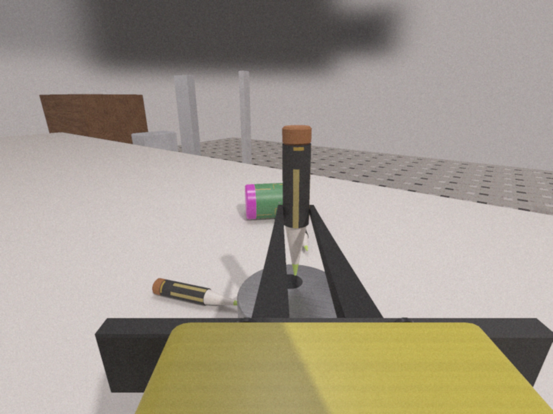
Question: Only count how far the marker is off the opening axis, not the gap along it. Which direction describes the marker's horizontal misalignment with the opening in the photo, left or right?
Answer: Right
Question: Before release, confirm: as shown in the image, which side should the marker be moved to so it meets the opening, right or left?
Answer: Left
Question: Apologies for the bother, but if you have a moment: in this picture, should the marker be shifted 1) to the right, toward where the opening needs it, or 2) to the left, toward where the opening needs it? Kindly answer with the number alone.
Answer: 2
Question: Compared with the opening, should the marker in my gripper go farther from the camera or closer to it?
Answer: It should go farther from the camera.
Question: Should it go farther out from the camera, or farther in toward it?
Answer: Farther out from the camera, 4.4 mm.
